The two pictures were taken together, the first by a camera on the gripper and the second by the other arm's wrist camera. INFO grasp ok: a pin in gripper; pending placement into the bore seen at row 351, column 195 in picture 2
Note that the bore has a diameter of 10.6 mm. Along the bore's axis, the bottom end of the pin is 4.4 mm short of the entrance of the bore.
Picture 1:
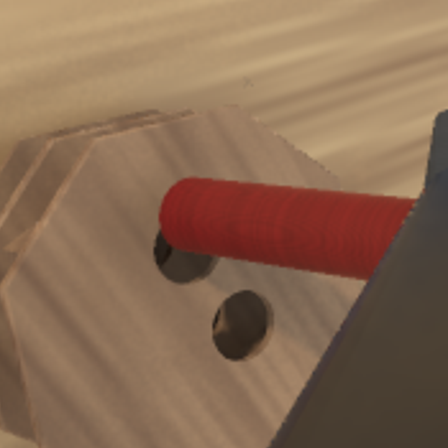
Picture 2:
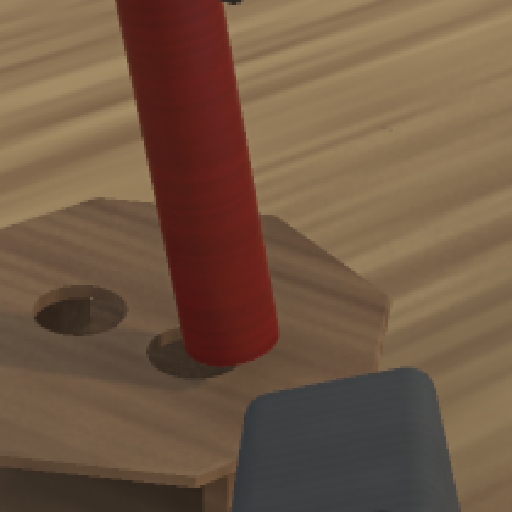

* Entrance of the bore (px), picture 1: (188, 247)
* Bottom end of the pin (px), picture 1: (190, 213)
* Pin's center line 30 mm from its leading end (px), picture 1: (350, 234)
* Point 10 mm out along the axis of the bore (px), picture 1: (225, 252)
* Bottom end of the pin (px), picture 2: (231, 338)
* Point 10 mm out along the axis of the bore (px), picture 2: (195, 273)
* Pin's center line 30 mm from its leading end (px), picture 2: (185, 89)
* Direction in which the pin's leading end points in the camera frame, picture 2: [0.12, 0.81, 0.57]
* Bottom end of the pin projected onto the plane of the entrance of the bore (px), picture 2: (231, 372)
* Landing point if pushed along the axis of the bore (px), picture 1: (174, 212)
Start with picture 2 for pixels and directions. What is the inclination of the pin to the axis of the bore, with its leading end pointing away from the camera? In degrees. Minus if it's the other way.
+1
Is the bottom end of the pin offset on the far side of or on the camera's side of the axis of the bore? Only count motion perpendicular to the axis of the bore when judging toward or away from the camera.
Camera's side
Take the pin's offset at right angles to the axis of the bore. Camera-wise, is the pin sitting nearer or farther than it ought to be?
nearer
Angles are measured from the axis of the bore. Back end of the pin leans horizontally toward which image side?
Left
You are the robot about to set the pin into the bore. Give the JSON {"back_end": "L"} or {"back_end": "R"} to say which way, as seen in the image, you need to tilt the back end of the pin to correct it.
{"back_end": "R"}
